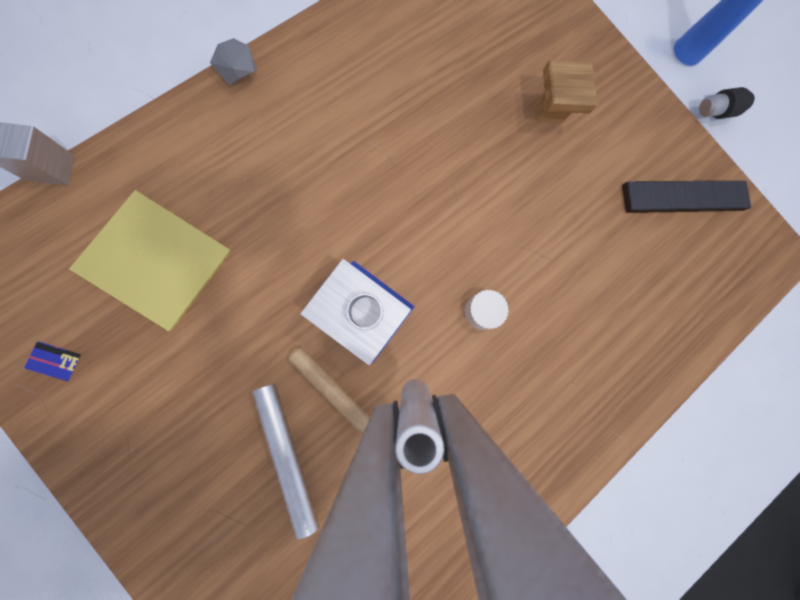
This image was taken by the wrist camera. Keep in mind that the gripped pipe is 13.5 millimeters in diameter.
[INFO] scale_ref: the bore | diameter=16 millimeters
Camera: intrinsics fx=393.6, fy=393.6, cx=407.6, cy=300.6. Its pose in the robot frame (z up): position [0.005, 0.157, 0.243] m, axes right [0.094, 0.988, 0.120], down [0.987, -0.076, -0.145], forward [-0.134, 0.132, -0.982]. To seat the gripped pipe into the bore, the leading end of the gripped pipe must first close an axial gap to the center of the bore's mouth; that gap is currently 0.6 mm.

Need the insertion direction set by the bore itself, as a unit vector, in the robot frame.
[-0.08, 0.07, -0.99]
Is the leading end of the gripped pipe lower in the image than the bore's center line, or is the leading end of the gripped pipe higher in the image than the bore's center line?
lower
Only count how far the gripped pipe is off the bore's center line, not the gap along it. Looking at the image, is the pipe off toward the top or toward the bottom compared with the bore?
It's off toward the bottom of the image.
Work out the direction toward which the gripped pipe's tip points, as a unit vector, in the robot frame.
[-0.10, 0.13, -0.99]
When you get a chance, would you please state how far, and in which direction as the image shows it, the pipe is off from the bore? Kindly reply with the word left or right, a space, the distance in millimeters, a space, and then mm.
right 25 mm
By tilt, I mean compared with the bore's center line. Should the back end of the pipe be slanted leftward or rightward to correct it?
It should be slanted rightward.
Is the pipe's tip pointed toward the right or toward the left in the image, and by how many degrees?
Toward the right, 3°
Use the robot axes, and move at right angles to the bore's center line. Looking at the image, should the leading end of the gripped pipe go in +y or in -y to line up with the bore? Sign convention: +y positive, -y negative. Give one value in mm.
-21
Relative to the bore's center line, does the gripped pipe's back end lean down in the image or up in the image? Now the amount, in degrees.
1° down
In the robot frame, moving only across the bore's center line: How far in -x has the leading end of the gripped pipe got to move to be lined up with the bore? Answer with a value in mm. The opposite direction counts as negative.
+41
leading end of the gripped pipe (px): (415, 392)
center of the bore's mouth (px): (364, 311)
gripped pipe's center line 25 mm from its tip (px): (416, 404)
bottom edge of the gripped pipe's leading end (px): (415, 406)
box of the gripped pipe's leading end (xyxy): [401, 378, 429, 406]
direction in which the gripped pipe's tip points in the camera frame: [0.00, 0.03, 1.00]
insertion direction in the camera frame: [-0.05, 0.06, 1.00]
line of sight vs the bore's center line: 4°
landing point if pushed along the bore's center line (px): (415, 392)
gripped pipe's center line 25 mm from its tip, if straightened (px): (419, 403)
